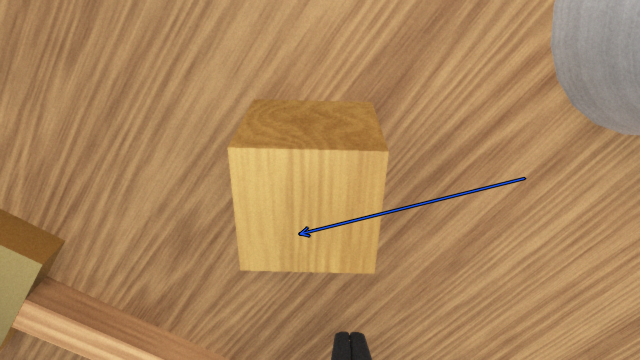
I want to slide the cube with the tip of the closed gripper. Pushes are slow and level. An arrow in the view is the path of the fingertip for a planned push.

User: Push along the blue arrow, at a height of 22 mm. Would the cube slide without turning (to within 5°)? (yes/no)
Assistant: no
